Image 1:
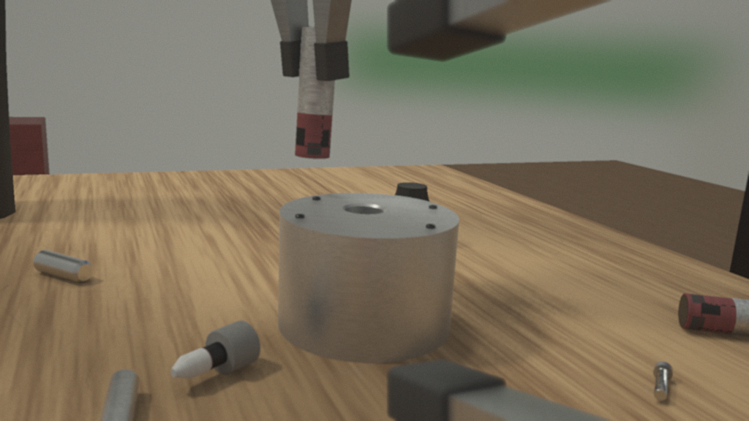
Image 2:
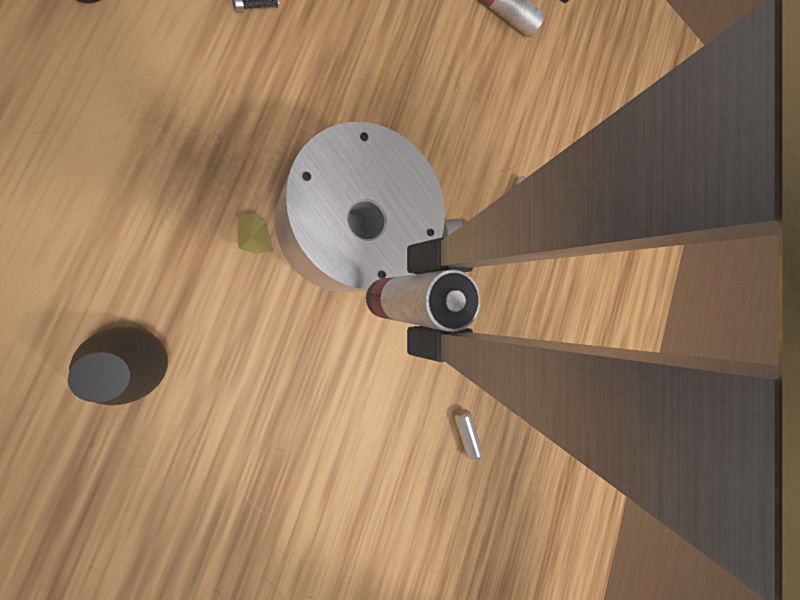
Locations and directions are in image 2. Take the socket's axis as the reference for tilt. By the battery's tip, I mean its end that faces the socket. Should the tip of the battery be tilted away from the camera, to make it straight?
No
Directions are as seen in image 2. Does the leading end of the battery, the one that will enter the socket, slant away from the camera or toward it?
away
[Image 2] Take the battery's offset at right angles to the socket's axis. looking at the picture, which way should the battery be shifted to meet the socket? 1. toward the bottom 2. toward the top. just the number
2
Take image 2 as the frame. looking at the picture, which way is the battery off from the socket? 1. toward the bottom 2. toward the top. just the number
1
